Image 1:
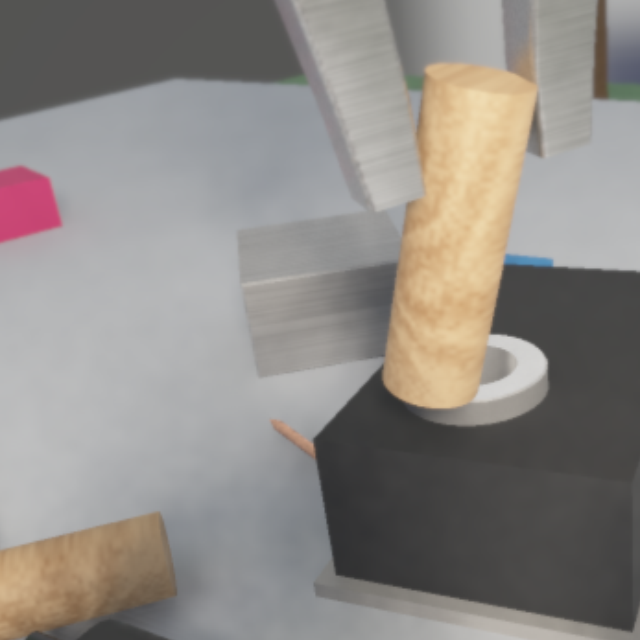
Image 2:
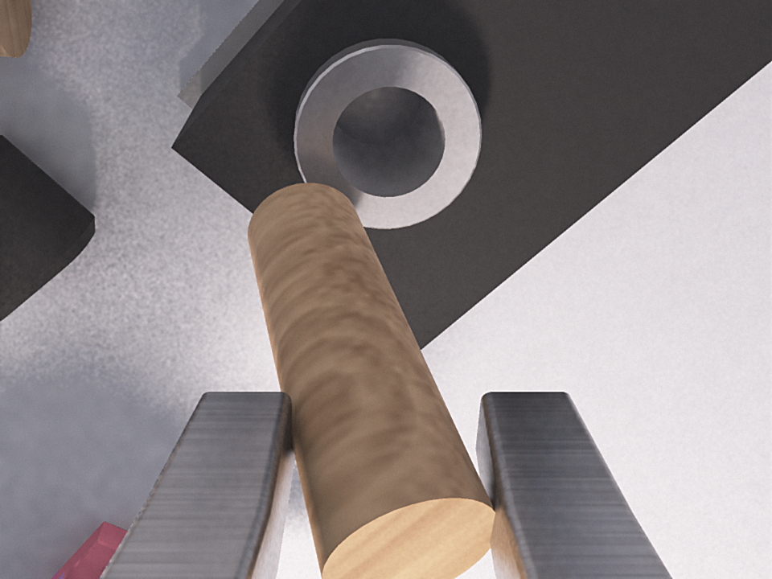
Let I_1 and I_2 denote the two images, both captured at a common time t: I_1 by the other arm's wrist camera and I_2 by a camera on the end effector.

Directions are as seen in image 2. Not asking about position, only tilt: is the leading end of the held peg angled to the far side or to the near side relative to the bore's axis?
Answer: near side

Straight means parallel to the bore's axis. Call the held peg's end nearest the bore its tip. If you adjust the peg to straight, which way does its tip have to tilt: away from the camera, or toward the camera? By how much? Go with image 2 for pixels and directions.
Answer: Away from the camera, 10 degrees

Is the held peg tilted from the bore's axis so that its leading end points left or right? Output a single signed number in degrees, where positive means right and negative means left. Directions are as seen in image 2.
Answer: -10

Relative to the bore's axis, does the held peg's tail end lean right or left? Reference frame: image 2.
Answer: right

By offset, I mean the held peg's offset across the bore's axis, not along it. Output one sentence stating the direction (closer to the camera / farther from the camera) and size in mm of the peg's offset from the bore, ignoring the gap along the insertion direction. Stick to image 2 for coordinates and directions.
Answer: The peg is 11 mm farther from the camera.

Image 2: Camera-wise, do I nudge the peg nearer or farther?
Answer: nearer

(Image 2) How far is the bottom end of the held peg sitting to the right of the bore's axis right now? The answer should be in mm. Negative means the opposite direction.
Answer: -15

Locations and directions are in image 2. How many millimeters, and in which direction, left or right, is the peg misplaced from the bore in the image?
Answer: 15 mm, left

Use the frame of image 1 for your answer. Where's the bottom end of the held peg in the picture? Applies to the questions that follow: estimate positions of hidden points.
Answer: (430, 381)

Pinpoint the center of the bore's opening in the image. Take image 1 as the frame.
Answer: (472, 364)

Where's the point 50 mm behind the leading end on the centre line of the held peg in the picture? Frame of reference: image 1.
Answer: (475, 116)

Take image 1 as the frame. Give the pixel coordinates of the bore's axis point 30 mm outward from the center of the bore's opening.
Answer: (461, 224)

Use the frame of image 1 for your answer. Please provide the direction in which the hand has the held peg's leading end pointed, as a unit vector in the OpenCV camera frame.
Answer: [-0.15, 0.87, 0.46]

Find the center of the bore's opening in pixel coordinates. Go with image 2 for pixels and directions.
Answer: (389, 144)

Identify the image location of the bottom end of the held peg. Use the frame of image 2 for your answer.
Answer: (304, 232)

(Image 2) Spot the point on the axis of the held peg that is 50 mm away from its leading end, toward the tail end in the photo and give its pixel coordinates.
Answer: (394, 500)

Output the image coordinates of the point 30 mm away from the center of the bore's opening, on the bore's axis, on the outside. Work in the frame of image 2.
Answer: (413, 225)

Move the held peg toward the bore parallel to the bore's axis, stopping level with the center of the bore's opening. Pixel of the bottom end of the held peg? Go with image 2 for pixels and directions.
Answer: (304, 216)

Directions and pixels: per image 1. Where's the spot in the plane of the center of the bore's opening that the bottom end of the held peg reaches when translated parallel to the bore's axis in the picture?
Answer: (433, 408)

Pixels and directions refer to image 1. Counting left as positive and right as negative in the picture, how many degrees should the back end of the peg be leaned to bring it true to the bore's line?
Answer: 13°

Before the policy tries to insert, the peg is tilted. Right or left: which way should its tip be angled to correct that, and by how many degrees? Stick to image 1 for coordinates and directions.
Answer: Right, 13 degrees

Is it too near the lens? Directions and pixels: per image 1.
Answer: Yes

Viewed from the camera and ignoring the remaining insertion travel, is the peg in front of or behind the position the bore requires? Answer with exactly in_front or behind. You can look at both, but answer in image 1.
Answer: in_front
